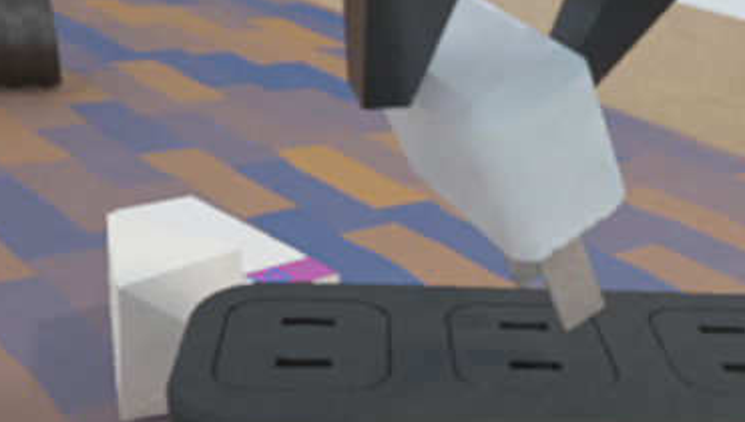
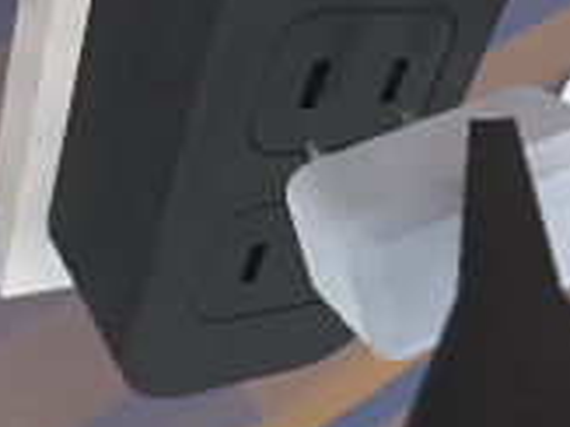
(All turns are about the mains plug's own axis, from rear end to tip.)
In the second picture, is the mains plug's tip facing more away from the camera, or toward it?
away
